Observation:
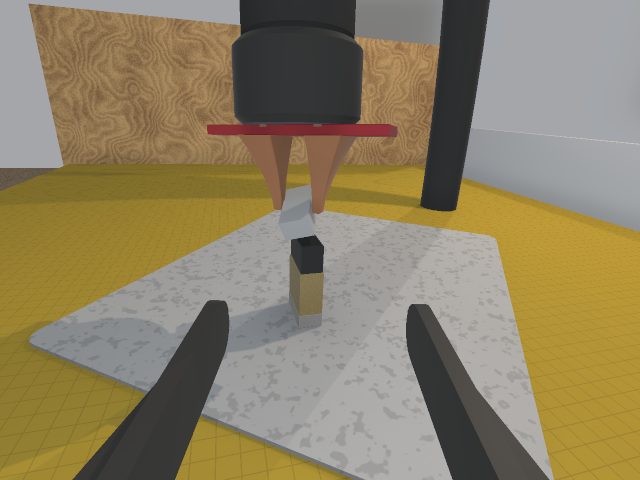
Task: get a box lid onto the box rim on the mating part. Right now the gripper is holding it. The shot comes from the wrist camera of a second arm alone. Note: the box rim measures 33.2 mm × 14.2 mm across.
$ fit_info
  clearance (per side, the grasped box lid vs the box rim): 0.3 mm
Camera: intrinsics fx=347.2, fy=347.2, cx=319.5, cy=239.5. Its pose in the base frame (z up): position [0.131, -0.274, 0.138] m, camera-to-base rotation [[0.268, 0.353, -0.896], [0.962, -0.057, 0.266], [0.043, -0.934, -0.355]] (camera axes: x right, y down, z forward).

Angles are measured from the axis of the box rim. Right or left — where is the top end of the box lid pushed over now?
It is pushed over to the left.
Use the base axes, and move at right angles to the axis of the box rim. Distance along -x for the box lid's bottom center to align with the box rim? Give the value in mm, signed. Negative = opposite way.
-2
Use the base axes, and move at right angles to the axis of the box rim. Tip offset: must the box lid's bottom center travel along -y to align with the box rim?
No
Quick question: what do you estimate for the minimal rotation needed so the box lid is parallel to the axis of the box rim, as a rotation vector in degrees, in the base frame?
[-23, -13, 0]
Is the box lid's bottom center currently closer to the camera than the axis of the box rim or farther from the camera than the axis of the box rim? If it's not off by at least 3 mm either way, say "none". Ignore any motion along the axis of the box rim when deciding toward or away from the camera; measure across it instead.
none
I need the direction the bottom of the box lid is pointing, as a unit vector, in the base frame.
[-0.22, 0.39, -0.90]
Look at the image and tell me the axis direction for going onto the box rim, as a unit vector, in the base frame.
[0.00, 0.00, -1.00]
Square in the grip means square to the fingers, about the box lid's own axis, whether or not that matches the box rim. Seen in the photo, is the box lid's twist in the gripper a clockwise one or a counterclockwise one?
It's a counterclockwise twist.
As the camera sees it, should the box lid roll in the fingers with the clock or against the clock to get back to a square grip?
with the clock
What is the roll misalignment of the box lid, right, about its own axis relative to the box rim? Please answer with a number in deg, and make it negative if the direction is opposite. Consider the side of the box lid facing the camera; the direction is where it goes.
-21
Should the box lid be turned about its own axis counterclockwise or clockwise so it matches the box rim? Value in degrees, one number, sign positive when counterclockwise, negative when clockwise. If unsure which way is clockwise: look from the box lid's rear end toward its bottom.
21
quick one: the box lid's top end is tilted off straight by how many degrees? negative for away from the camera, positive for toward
+19°
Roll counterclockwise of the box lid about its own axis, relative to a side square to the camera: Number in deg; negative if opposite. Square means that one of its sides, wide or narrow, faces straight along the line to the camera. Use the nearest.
-18
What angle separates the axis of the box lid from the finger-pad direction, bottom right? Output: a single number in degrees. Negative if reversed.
7
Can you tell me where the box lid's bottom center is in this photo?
x=302, y=219
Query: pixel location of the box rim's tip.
x=306, y=237
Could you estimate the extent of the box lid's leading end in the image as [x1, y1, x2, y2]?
[285, 200, 318, 240]
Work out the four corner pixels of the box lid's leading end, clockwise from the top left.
x=292, y=205, x=318, y=200, x=314, y=235, x=285, y=240
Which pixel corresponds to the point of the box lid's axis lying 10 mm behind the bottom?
x=298, y=207
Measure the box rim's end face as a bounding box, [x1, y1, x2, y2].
[291, 229, 324, 247]
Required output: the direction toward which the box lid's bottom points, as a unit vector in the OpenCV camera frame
[0.27, 0.74, 0.62]
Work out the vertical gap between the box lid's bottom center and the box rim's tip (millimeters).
12 mm
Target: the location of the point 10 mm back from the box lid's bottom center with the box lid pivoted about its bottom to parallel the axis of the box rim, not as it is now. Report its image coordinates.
x=303, y=204
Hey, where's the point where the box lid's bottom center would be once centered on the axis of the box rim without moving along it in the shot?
x=307, y=220
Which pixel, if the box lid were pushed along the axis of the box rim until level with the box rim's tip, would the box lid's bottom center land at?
x=302, y=237
